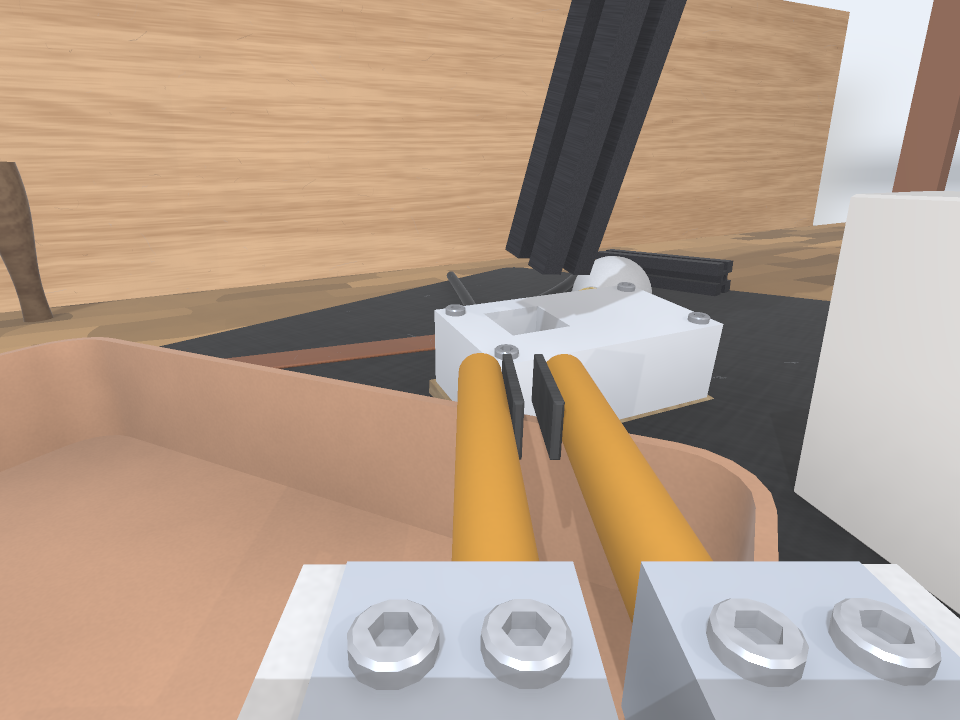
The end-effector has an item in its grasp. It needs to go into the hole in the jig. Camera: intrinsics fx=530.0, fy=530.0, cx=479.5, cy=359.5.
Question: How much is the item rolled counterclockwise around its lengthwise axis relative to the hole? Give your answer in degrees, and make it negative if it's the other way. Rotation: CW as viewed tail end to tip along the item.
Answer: 8.1
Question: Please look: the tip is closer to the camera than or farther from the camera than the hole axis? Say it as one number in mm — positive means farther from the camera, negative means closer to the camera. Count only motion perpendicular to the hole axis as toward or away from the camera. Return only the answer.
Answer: 3.7
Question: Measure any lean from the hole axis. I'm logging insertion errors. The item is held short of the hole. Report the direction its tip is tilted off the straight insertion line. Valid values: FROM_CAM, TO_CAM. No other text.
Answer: FROM_CAM
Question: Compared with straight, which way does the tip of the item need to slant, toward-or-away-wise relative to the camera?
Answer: Toward the camera
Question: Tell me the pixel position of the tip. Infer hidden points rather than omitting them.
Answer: [547, 262]
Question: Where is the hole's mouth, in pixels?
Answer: [525, 319]
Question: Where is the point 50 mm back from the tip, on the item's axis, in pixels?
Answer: [599, 92]
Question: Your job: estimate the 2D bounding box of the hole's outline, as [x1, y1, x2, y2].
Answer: [483, 306, 570, 335]
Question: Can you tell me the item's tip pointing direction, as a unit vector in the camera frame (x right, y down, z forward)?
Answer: [-0.23, 0.85, 0.47]
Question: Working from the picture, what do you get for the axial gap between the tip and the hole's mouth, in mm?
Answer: 18.7 mm
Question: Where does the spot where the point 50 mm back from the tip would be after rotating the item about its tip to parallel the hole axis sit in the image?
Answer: [559, 86]
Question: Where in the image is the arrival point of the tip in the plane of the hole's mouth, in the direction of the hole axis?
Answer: [543, 316]
